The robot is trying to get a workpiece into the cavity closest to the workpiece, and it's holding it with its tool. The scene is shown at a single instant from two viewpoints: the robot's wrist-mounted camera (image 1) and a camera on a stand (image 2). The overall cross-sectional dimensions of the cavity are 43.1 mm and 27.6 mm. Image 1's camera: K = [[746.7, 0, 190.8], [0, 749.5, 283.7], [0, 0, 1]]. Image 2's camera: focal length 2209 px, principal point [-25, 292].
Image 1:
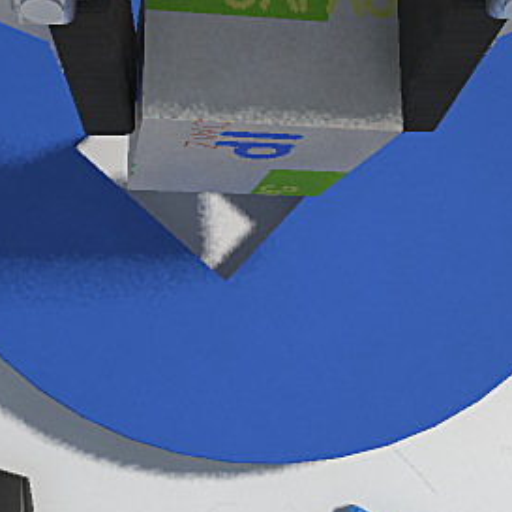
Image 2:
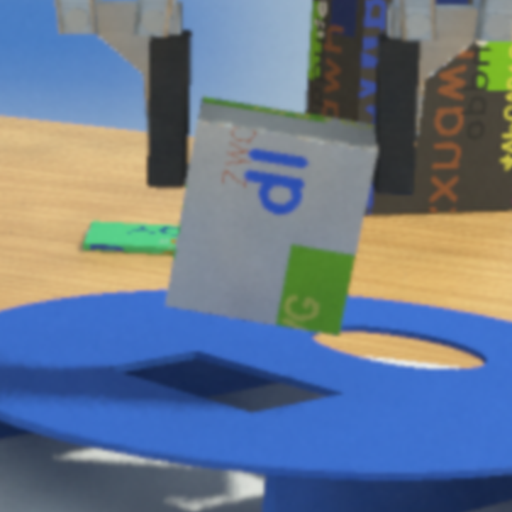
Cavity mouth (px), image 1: [193, 165]
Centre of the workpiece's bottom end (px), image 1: [223, 140]
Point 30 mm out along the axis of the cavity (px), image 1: [195, 97]
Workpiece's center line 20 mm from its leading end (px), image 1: [245, 102]
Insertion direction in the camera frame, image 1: [-0.01, 0.23, 0.97]
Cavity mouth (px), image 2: [222, 380]
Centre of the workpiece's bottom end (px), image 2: [253, 305]
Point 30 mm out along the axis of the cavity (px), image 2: [230, 239]
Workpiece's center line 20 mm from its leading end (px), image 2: [270, 214]
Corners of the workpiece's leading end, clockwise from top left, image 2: [171, 274], [338, 304], [339, 337], [164, 306]
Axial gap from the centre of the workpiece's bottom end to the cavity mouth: 16.8 mm
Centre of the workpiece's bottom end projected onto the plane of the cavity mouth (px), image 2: [248, 384]
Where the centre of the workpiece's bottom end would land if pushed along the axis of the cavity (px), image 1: [219, 174]

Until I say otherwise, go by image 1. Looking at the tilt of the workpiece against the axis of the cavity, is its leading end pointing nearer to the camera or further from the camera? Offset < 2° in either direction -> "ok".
Further

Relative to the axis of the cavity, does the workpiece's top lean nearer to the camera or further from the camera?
Nearer

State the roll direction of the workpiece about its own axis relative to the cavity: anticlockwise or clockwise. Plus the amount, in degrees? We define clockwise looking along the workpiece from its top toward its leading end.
43° anticlockwise

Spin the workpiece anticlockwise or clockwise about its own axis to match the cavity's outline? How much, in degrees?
43° clockwise

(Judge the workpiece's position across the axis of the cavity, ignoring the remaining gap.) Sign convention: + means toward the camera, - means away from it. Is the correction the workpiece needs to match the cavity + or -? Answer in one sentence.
The correction is -.

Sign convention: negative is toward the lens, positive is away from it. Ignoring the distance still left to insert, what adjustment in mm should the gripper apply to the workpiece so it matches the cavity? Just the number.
1.4
